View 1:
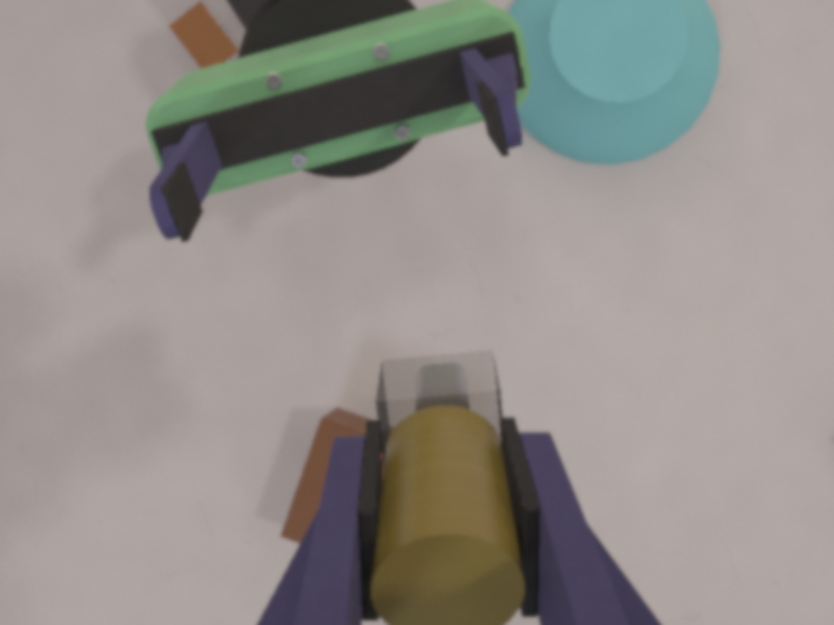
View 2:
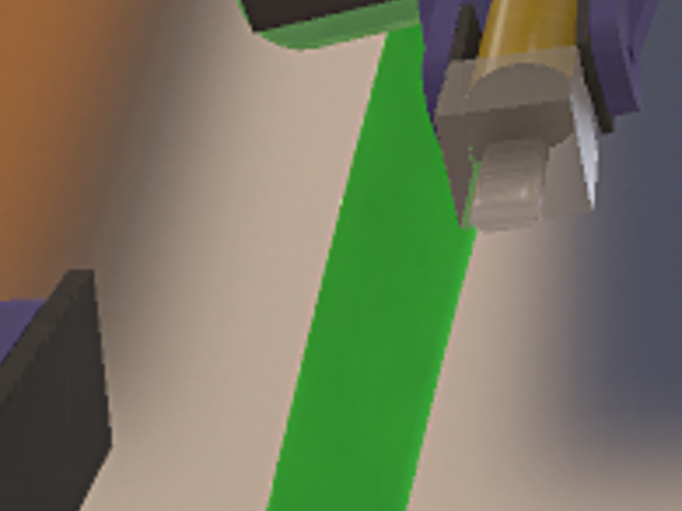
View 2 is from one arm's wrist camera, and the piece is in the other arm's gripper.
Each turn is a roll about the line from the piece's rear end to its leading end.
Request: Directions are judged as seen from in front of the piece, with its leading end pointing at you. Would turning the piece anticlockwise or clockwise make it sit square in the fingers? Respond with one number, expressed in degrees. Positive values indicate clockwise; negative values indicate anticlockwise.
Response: -5

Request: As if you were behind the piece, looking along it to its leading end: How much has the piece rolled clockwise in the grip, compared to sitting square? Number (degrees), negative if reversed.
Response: -5
